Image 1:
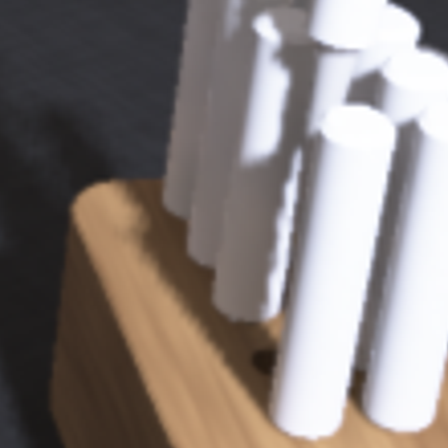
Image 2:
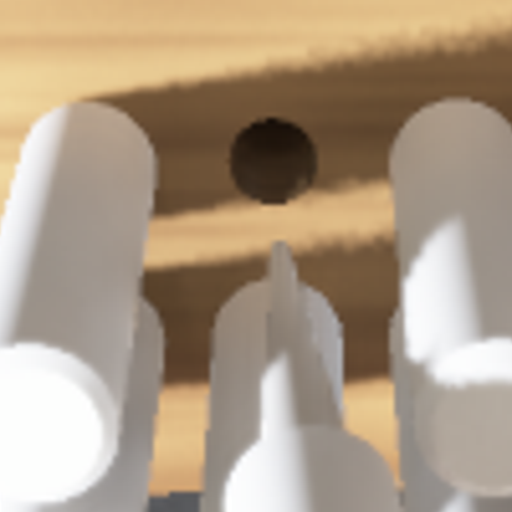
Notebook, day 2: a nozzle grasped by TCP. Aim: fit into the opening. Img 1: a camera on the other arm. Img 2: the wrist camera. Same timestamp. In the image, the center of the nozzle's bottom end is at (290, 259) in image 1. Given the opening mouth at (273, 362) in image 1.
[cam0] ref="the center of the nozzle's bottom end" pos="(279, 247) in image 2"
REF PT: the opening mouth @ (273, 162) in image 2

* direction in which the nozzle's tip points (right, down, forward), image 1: [-0.14, 0.89, 0.43]
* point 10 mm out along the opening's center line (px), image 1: (283, 302)
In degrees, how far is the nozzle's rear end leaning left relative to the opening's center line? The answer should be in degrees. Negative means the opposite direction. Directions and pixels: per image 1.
-2
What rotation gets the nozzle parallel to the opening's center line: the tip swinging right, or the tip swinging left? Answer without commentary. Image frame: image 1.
right
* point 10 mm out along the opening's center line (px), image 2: (272, 210)
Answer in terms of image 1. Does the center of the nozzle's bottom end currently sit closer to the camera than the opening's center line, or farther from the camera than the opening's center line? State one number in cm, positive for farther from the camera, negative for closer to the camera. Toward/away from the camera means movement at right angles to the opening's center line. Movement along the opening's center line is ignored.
0.1
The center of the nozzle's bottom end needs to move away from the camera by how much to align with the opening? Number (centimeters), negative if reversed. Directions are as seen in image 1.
-0.1
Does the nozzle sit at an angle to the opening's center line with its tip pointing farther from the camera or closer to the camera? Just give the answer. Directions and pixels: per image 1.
closer
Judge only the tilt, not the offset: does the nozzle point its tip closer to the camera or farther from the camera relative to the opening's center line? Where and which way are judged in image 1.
closer
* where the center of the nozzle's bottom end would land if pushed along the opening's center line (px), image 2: (280, 165)
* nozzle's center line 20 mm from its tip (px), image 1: (320, 125)
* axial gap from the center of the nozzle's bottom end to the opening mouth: 1.7 cm
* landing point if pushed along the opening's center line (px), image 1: (273, 360)
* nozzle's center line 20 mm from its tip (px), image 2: (297, 389)
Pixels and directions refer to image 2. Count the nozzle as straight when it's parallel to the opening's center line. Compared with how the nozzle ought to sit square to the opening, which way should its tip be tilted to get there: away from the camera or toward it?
Away from the camera
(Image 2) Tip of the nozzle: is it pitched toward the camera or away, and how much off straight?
Toward, 4°
